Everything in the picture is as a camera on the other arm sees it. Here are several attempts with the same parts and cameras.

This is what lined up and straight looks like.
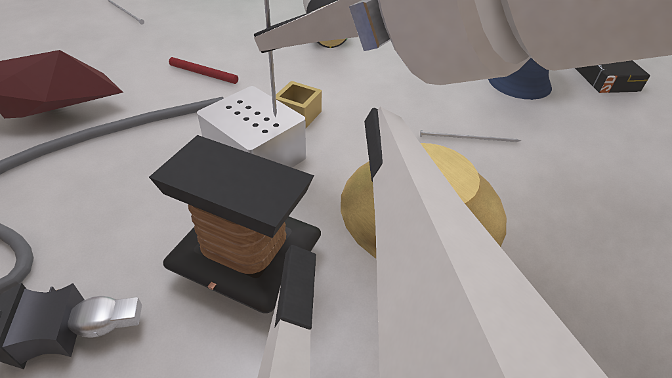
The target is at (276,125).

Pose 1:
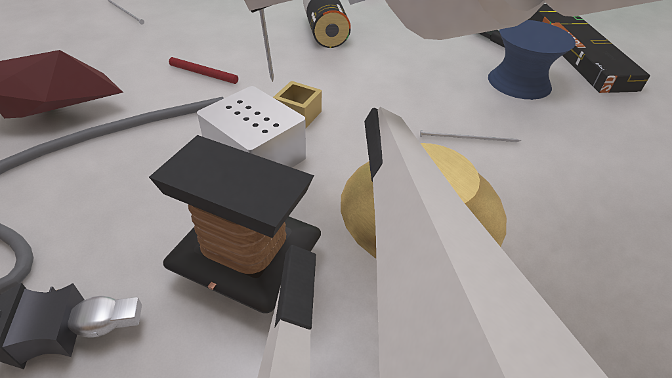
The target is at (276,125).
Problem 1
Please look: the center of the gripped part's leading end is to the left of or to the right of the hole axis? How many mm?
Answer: 0.0 mm

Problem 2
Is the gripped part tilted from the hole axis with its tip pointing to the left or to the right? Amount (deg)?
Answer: 4° right
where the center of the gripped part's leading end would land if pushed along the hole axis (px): (275,123)
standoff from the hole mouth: 27.3 mm

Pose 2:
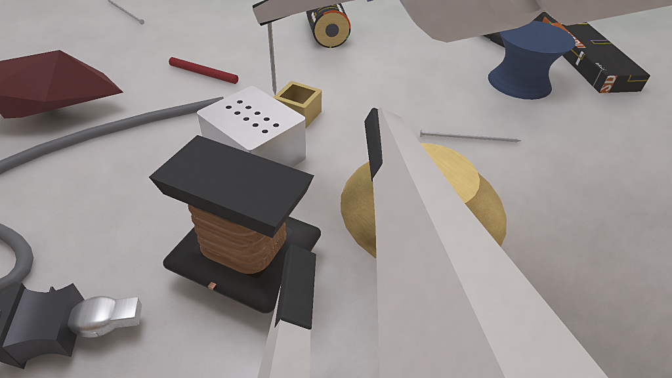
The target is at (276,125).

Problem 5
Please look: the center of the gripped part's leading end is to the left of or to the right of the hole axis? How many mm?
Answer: 0.7 mm right

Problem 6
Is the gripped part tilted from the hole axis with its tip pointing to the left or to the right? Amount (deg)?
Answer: 0°
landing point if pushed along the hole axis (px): (277,121)
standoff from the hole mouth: 17.7 mm

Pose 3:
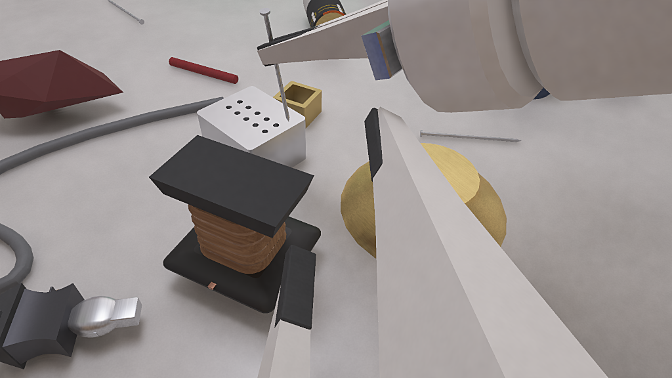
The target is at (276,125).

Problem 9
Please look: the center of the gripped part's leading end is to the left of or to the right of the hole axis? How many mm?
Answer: 7.2 mm right

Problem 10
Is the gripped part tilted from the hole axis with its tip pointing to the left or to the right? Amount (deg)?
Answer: 7° right
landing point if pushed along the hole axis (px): (288,126)
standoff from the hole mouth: 3.5 mm

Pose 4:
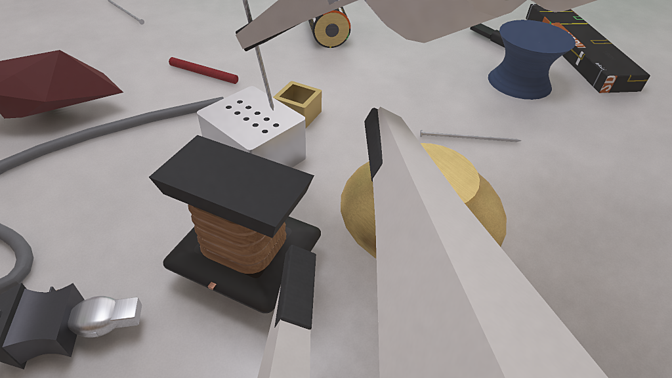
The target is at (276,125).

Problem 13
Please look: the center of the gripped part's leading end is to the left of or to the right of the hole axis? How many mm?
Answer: 1.0 mm left

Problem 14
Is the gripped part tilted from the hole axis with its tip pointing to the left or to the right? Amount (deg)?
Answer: 7° right
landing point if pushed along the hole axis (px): (274,128)
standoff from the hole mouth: 11.7 mm

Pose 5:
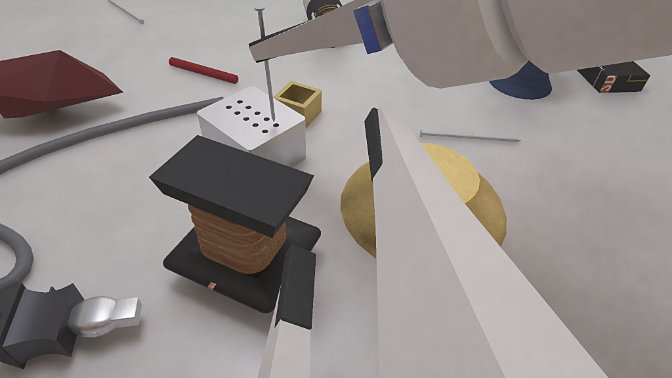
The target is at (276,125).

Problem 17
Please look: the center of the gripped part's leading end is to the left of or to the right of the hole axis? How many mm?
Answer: 1.0 mm left

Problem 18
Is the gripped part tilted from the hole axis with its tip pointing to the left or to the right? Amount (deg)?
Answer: 2° right
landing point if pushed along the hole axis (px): (274,123)
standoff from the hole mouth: 1.3 mm

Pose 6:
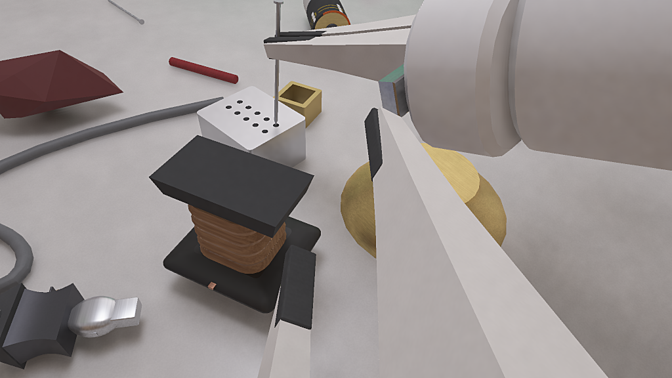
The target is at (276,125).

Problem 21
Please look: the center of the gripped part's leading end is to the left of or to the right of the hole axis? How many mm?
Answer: 0.1 mm left

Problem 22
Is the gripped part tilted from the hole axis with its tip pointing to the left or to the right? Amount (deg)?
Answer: 5° left
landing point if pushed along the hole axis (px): (275,126)
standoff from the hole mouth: 0.9 mm

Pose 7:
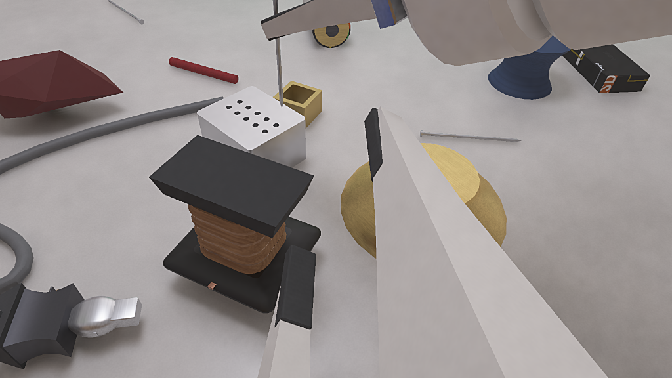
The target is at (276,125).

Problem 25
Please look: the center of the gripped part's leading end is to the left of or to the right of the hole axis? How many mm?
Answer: 3.9 mm right

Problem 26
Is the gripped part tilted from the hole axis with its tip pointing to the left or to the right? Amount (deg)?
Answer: 0°
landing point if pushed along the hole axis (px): (282,124)
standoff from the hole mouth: 11.8 mm
